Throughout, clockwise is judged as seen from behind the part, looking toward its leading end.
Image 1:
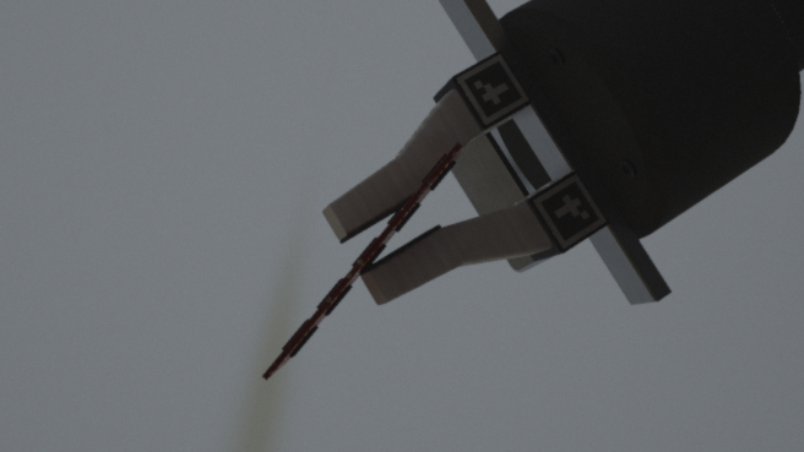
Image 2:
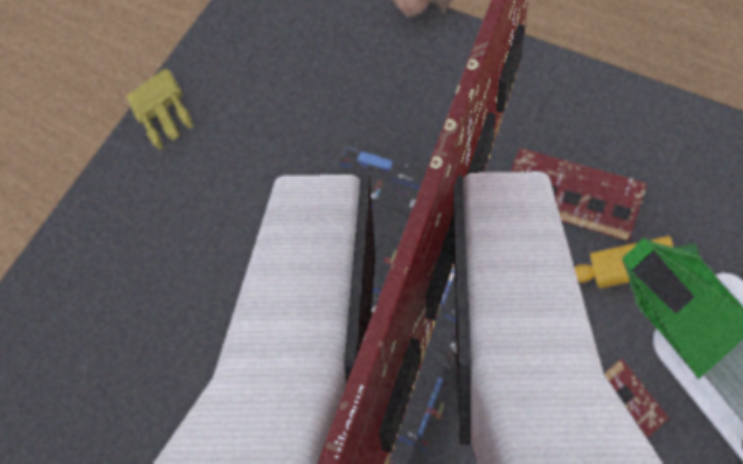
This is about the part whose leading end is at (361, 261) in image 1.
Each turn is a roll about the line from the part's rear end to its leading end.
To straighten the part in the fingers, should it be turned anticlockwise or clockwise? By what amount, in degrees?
19 degrees anticlockwise

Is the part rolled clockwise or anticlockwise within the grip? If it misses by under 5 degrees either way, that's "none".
Clockwise
